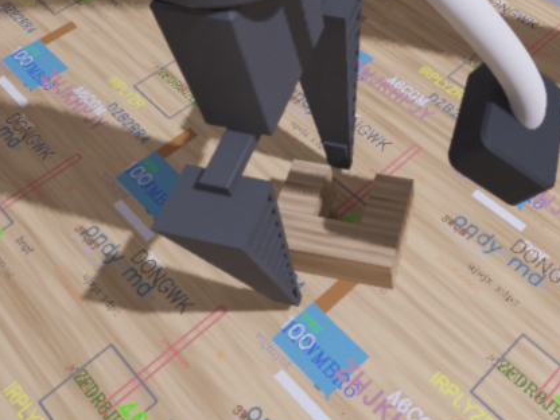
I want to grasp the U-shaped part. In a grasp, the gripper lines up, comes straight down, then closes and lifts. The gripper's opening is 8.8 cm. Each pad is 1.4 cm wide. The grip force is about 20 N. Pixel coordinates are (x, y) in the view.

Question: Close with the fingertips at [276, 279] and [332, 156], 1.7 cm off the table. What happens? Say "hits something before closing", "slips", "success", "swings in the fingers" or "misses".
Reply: success
